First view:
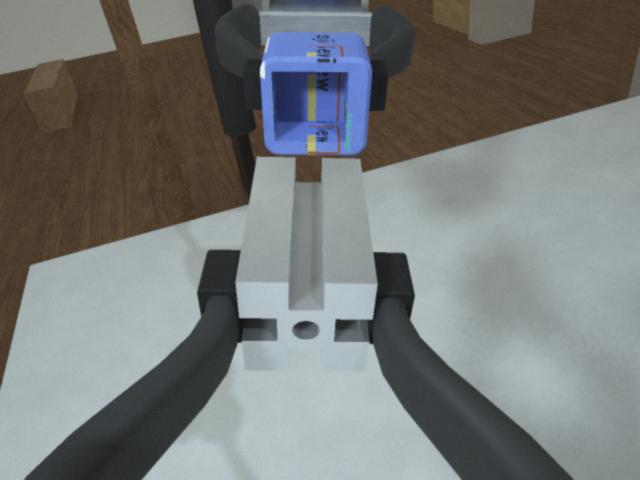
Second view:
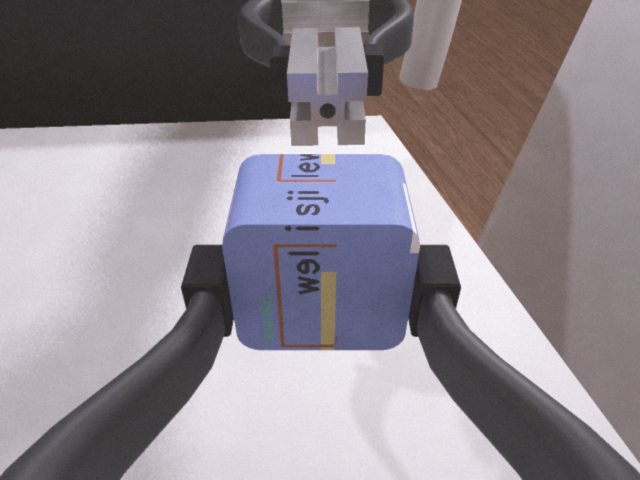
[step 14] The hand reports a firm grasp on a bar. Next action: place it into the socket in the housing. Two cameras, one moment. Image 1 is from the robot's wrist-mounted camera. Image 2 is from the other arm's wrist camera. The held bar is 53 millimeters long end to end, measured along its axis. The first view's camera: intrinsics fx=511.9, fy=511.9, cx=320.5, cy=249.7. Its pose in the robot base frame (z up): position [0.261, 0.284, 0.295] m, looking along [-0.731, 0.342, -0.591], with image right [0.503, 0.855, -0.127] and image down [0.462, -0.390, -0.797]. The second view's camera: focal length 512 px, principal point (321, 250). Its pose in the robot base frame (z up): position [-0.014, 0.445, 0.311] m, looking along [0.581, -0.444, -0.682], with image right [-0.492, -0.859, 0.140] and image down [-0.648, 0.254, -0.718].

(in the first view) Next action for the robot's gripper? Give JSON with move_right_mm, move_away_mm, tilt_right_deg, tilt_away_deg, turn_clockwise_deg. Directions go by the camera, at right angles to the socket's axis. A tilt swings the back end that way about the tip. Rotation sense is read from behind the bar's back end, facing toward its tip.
{"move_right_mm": 0.2, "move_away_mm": 0.0, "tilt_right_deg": 0, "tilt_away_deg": 0, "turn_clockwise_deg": -1}
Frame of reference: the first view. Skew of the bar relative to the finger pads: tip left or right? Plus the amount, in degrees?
0°
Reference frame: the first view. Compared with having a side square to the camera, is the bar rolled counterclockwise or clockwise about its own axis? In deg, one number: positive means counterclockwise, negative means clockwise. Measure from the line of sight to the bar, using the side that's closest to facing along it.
0
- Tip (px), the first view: (308, 200)
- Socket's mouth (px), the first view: (310, 108)
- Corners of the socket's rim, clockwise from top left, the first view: (271, 71), (348, 72), (345, 142), (274, 141)
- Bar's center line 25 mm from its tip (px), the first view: (307, 252)
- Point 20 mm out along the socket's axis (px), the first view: (309, 130)
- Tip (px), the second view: (327, 111)
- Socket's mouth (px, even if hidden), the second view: (329, 213)
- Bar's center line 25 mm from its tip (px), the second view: (327, 85)
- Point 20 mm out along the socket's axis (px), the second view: (328, 176)
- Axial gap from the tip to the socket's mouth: 67 mm
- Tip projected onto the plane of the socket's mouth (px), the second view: (330, 213)
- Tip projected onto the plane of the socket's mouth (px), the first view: (309, 108)
